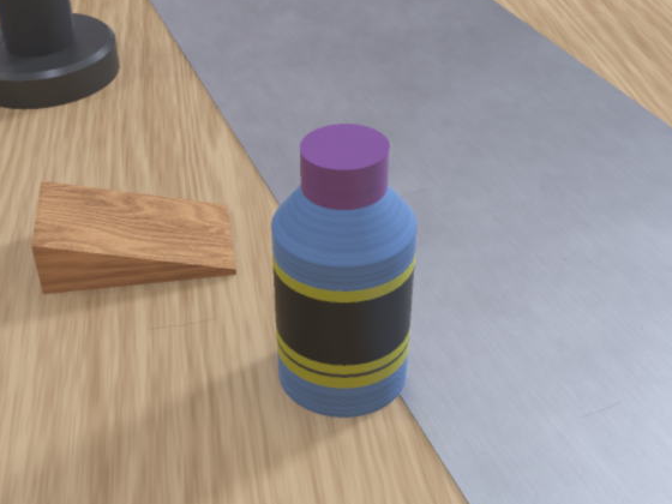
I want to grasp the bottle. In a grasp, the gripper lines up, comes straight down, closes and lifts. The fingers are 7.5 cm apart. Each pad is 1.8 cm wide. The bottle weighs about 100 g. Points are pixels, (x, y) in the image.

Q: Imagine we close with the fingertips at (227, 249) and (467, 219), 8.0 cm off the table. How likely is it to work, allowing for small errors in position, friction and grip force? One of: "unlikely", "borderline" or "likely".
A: unlikely
